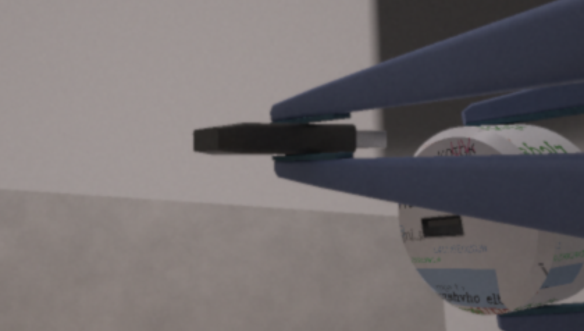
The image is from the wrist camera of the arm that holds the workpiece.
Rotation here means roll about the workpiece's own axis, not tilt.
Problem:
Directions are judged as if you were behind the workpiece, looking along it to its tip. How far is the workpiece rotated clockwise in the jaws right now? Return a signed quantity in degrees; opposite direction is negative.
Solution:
0
